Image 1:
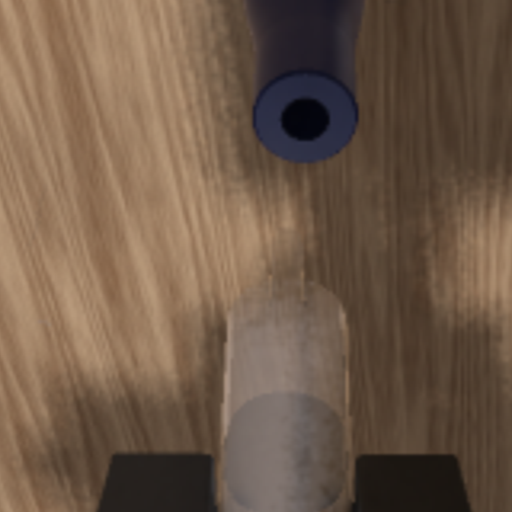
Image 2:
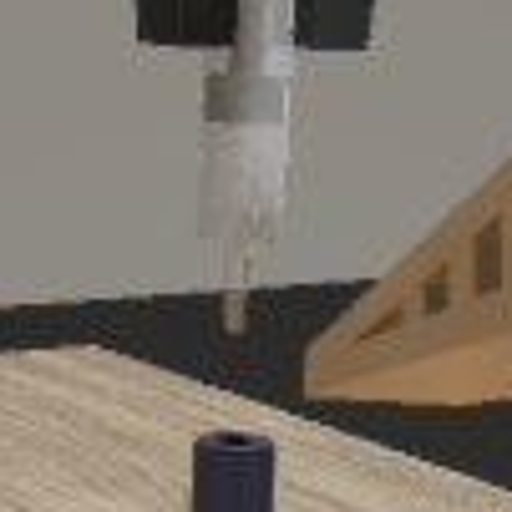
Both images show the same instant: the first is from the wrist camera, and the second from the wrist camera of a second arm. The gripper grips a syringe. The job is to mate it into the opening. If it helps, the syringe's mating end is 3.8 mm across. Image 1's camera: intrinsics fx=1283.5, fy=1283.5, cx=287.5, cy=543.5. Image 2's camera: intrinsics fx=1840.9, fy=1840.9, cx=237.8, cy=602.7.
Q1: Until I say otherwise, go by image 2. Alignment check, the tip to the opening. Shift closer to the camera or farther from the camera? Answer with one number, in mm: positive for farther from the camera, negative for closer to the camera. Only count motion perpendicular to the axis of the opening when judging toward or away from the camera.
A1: -5.3
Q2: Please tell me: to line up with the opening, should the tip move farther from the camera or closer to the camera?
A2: closer
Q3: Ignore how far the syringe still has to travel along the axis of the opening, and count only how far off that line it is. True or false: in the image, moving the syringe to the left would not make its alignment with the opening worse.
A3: False
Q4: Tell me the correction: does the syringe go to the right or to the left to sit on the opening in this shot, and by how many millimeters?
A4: To the right, 0.9 millimeters
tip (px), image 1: [287, 239]
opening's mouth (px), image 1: [305, 119]
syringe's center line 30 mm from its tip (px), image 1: [285, 437]
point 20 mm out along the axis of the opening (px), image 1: [306, 229]
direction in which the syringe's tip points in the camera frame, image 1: [0.01, -0.77, 0.63]
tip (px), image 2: [233, 330]
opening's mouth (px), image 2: [235, 440]
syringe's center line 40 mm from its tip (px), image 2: [247, 42]
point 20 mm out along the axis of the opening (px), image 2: [241, 303]
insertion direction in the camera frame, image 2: [-0.04, 0.94, 0.33]
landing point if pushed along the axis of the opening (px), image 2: [229, 431]
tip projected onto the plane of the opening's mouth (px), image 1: [288, 157]
